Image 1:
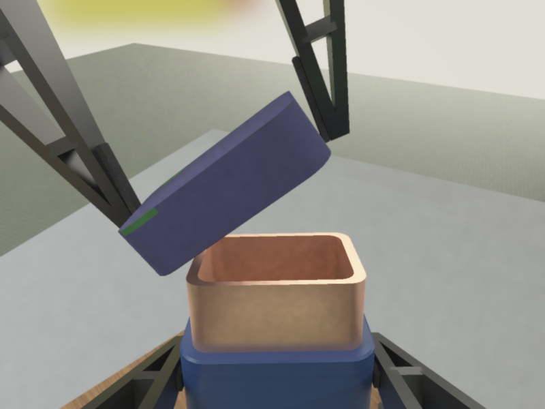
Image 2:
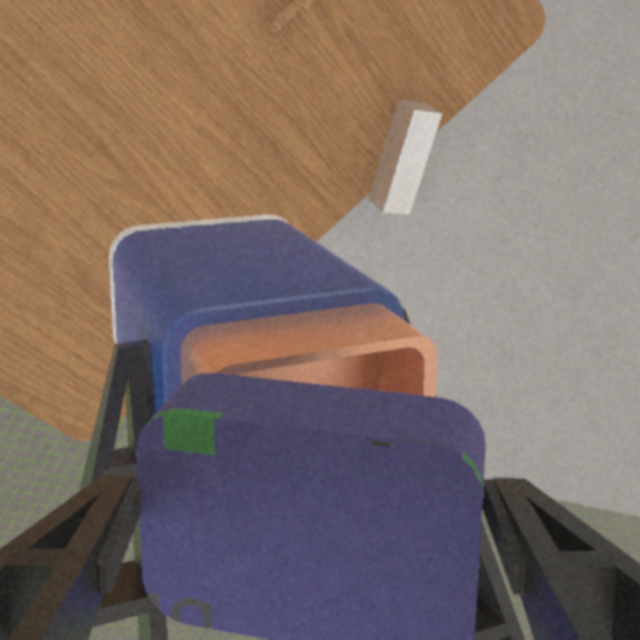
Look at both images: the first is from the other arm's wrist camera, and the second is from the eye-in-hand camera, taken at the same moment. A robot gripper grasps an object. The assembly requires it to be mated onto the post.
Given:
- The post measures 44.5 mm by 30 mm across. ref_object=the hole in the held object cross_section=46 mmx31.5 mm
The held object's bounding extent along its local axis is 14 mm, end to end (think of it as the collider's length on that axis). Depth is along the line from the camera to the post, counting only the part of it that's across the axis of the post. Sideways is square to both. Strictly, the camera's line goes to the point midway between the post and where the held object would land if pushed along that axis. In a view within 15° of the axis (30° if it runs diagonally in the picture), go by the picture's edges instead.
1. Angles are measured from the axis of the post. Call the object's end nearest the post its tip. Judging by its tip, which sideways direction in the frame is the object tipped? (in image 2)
Right
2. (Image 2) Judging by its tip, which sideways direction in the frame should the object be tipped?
Left
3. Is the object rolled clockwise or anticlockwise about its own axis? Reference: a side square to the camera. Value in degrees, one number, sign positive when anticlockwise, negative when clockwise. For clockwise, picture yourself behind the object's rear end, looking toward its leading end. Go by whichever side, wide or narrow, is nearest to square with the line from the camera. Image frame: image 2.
19
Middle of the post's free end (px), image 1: x=275, y=255
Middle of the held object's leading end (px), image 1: x=244, y=199
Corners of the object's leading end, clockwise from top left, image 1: x=184, y=225, x=316, y=130, x=336, y=159, x=152, y=286
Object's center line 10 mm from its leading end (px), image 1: x=220, y=169
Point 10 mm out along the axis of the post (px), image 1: x=274, y=221
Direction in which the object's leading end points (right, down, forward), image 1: [0.59, 0.76, 0.28]
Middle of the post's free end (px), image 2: x=327, y=427
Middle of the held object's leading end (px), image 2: x=323, y=486
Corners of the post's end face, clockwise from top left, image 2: x=205, y=368, x=438, y=333, x=432, y=477, x=209, y=528
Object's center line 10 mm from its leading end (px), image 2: x=308, y=523
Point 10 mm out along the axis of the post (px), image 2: x=350, y=454
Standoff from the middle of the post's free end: 16.5 mm
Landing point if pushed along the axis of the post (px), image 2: x=287, y=438
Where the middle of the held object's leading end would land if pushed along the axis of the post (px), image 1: x=247, y=257
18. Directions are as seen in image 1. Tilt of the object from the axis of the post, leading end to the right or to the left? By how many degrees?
35 degrees right
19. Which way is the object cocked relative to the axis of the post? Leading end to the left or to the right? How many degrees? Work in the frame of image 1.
35 degrees right
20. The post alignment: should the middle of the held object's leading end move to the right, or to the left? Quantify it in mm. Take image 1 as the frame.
7.7 mm right
